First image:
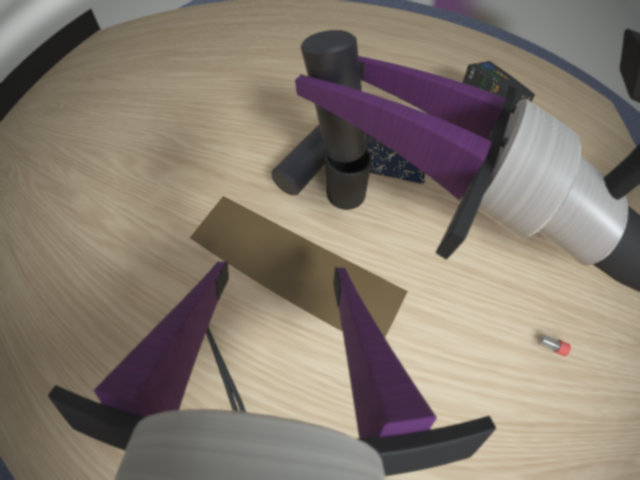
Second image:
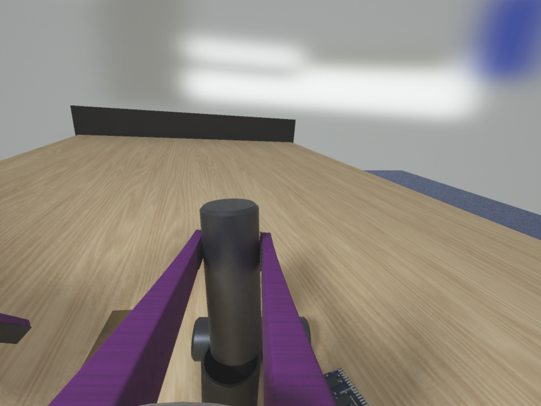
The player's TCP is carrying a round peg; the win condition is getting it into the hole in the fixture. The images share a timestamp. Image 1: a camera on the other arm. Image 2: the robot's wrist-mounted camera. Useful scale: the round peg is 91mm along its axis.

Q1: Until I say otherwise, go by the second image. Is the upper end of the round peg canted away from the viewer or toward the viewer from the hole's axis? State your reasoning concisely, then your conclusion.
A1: Lower end at (236, 347)
50 mm back along its center line: (232, 273)
If it were straight, that would be at (239, 278)
The difference has a component of 6.2 px away from the viewer
At about 1.07 px/mm, that's 6.2 / 1.07 = 5.8 mm
Its upper end leans asin(5.8 / 50) = 7° that way, so its lower end points toward the viewer
Answer: Away
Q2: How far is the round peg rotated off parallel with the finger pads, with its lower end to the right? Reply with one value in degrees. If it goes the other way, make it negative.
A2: 5
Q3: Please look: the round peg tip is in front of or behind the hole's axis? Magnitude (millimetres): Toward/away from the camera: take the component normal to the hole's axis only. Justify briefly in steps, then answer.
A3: The second image: lower end at (236, 347), hole at (231, 358)
The first image: lower end at (346, 148), hole at (348, 156)
Let g be the gap along the axis, d the offset away from the second image's camera, and s the offset to the right in the second image
s ≈ 3.0 mm
In the second image it looks 5.7 mm out along the axis: 0.64 g + 0.77 d - 0.01 s = 5.7
In the first image it looks -2.4 mm across the axis (right is positive): -0.89 d + 0.46 s = -2.4
Solving: g = 3.8 mm, d = 4.2 mm
Answer: Behind, 4.2 mm
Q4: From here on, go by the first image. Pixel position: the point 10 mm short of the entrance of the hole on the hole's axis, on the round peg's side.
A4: (349, 147)
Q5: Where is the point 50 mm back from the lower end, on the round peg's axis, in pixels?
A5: (337, 95)
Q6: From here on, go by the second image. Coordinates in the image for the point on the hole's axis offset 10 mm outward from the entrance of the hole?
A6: (231, 345)
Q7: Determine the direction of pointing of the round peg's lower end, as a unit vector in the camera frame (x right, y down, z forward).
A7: [0.01, 0.97, 0.24]
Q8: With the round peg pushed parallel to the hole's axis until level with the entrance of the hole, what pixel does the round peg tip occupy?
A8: (236, 351)
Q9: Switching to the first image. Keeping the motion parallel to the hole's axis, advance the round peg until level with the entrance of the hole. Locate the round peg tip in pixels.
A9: (345, 152)
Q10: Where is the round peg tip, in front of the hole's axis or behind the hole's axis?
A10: Behind
